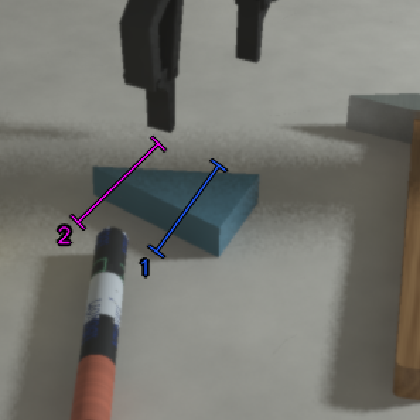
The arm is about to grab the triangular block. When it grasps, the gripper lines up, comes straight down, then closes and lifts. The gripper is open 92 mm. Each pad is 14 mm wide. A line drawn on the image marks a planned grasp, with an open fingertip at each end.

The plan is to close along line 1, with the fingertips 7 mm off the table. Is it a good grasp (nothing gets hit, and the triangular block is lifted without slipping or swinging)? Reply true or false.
true
